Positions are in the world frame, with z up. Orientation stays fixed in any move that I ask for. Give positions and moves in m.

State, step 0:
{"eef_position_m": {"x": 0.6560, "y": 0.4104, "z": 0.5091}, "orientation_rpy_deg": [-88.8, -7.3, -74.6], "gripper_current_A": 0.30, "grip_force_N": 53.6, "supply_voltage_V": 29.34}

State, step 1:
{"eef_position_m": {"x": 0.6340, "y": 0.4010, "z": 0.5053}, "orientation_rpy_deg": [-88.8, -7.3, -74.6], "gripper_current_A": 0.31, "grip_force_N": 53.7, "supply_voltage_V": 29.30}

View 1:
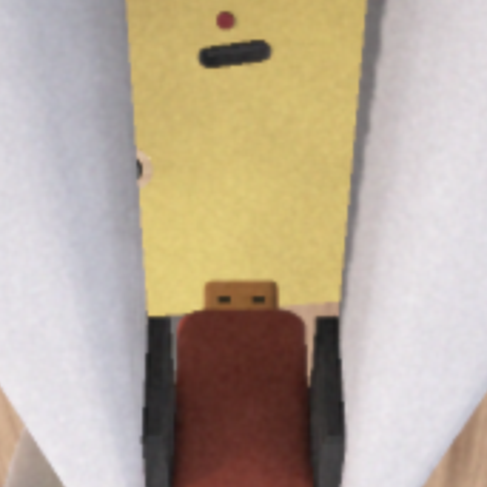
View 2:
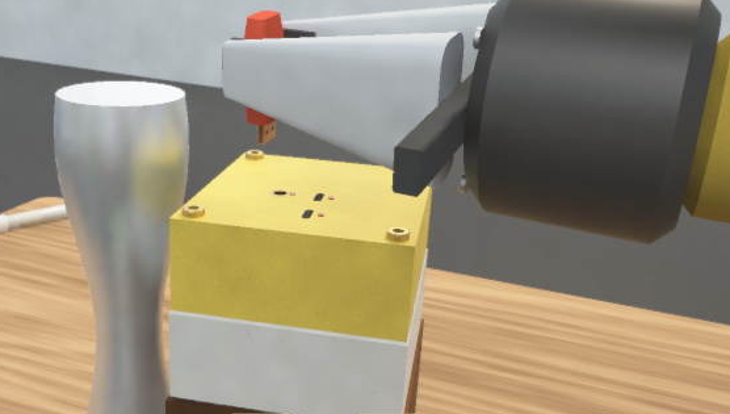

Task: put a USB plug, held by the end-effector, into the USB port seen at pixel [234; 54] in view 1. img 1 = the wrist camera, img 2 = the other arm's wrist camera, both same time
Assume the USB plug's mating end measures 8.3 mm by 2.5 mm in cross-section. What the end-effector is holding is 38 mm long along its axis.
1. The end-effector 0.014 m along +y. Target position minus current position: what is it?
{"x": 0.0000, "y": 0.0140, "z": 0.0000}

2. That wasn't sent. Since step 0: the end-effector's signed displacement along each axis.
{"x": -0.0220, "y": -0.0094, "z": -0.0038}

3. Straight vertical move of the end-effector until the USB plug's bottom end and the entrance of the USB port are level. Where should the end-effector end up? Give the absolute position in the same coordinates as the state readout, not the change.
{"x": 0.6340, "y": 0.4010, "z": 0.4831}
